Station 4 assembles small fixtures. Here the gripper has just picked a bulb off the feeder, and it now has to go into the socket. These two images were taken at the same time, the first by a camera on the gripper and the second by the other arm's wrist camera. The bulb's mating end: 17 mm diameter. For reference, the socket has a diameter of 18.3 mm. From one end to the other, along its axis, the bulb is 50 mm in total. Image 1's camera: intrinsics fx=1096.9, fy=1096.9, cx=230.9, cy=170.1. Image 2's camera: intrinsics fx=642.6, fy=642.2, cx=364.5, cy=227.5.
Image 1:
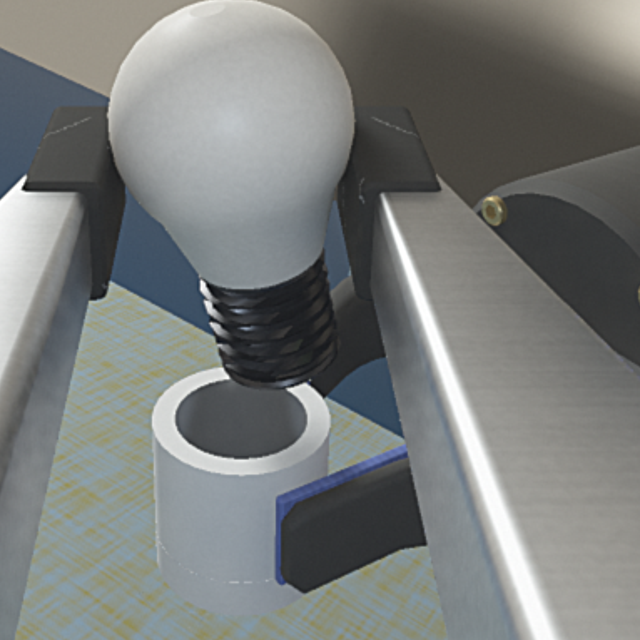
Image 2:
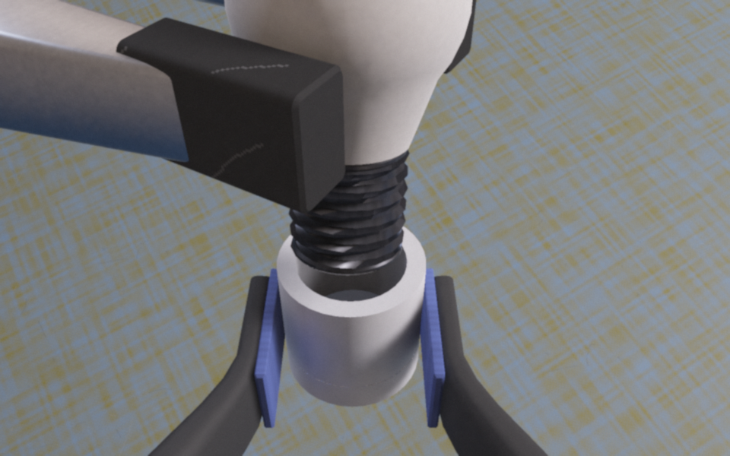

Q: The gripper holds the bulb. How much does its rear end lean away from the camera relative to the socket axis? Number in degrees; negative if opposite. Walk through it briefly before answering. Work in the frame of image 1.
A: If it were straight, the bulb would be seen about 57° from end-on
It's seen about 52° from end-on
Its rear end leans 57 - 52 = 5° nearer to the camera, so its leading end points further from the camera
Final answer: -5
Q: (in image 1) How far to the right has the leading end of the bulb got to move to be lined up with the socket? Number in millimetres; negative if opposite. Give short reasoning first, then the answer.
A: Leading end at (280, 352), socket at (241, 416)
Gap along the axis ≈ 8.6 mm
Pushed straight in, it lands at (279, 405)
Its miss has a component of 37.9 px to the right
Scale that way ≈ 7.21 px/mm
Offset = 37.9 / 7.21 = 5.3 mm
Final answer: -5.3
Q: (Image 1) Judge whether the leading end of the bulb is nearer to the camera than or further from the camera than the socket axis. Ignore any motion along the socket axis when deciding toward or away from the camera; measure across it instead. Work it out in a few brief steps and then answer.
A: Image 1: leading end at (280, 352), socket at (241, 416)
Image 2: leading end at (347, 246), socket at (351, 260)
Let g be the gap along the axis, d the offset away from image 1's camera, and s the offset to the right in image 1
s ≈ 5.3 mm
In image 1 it looks 8.6 mm out along the axis: 0.8 g + 0.59 d - 0.01 s = 8.6
In image 2 it looks 2.0 mm out along the axis: 0.72 g - 0.39 d - 0.58 s = 2.0
Solving: g = 8.6 mm, d = 2.9 mm
Final answer: further
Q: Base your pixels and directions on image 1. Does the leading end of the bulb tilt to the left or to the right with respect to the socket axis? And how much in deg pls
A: right, 11°
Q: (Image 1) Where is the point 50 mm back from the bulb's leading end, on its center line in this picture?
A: (207, 13)
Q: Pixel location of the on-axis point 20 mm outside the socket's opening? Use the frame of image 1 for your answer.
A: (241, 290)
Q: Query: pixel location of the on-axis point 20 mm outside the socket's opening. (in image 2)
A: (349, 160)
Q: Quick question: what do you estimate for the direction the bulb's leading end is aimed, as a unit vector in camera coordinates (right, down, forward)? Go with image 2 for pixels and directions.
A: [-0.02, 0.87, 0.49]
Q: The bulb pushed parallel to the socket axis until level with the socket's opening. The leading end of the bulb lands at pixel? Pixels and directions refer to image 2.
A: (348, 286)
